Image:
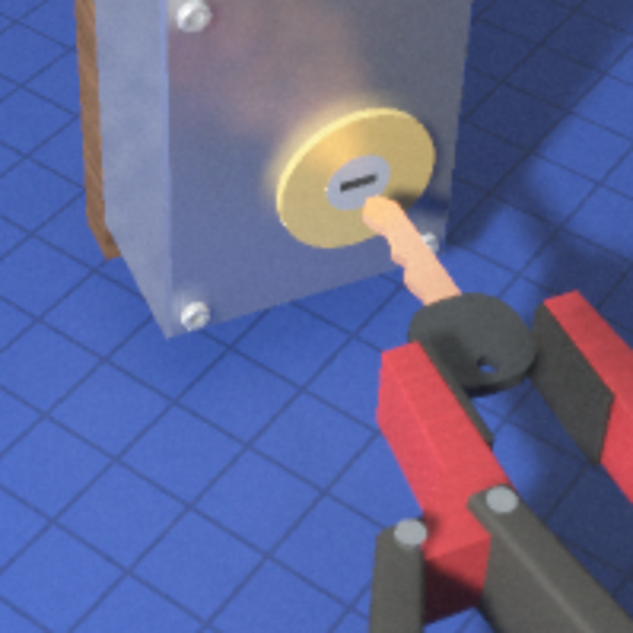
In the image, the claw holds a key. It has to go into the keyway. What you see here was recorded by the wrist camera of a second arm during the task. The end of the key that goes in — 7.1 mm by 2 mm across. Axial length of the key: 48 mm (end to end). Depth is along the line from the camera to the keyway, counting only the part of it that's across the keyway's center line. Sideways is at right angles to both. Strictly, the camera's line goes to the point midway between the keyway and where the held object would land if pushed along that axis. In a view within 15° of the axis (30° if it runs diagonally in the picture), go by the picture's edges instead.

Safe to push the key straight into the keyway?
Yes. It's lined up and straight, so slide it straight in.
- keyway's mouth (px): [358, 182]
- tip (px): [371, 201]
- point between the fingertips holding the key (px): [477, 355]
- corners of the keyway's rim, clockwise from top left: [340, 183], [376, 173], [376, 182], [340, 192]
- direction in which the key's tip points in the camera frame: [-0.39, -0.58, 0.71]
